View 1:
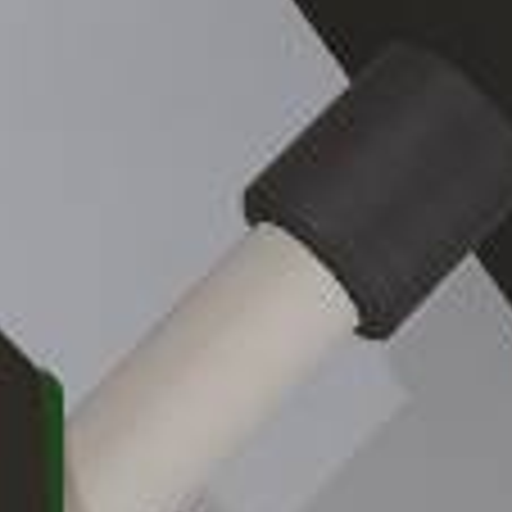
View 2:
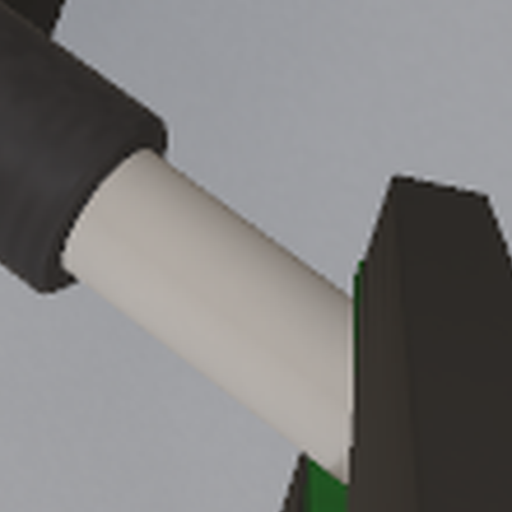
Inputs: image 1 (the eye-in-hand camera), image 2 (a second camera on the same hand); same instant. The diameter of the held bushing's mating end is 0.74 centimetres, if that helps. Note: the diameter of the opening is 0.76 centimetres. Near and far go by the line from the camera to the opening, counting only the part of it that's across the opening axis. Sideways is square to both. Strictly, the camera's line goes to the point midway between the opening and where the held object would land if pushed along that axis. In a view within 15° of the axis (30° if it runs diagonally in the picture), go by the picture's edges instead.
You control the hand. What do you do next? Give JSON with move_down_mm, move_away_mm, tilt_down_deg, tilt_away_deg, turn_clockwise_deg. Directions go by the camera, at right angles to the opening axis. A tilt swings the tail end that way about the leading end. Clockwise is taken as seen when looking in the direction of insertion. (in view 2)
{"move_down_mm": 0.1, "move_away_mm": 0.1, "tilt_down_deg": 0, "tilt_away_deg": 0, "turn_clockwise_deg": 0}
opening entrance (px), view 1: (309, 269)
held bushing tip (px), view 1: (308, 273)
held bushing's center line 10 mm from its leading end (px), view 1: (177, 408)
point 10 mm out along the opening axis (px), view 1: (178, 404)
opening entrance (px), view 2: (106, 209)
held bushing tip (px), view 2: (109, 209)
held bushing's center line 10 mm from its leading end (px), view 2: (259, 322)
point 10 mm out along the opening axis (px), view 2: (256, 322)
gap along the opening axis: 0.2 mm
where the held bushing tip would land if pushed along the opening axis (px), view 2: (107, 207)
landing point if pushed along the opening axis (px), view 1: (310, 271)
